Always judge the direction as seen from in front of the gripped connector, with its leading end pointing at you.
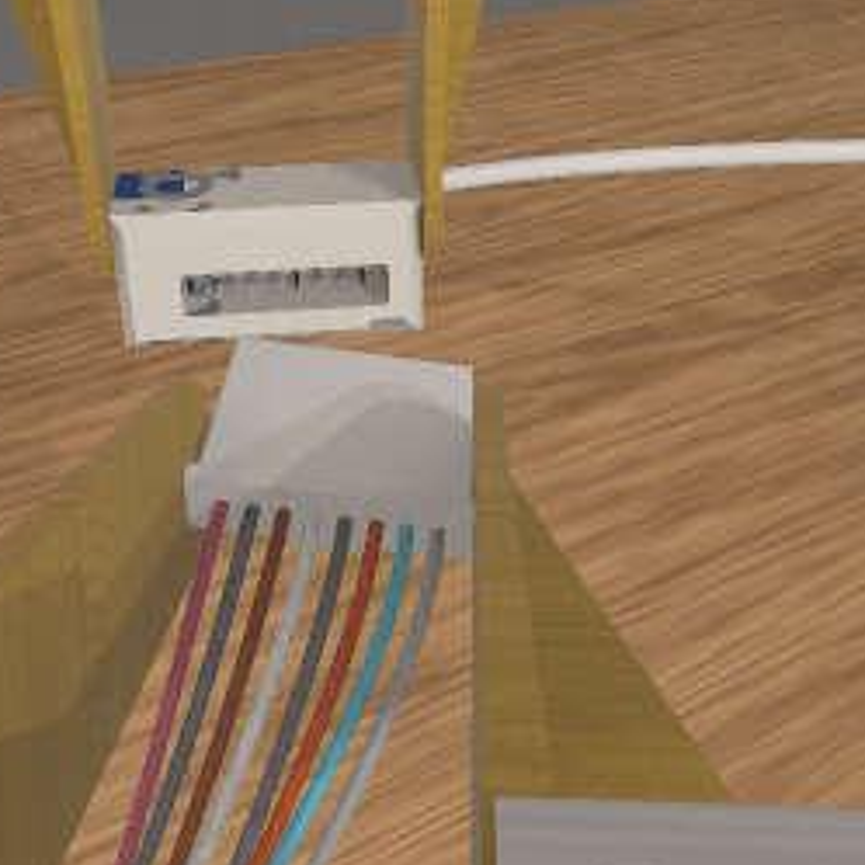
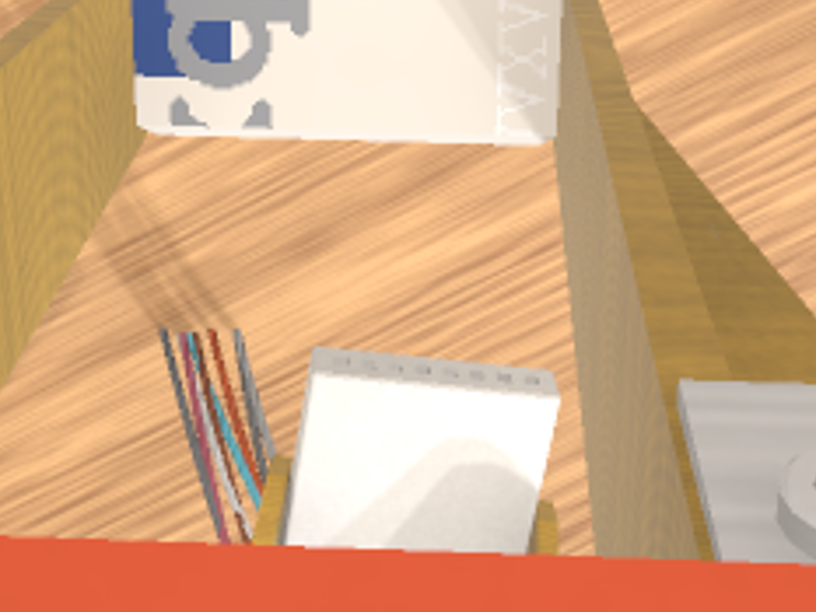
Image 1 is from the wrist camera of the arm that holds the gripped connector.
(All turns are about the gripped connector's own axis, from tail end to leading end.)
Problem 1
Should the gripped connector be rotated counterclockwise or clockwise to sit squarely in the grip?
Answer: Clockwise
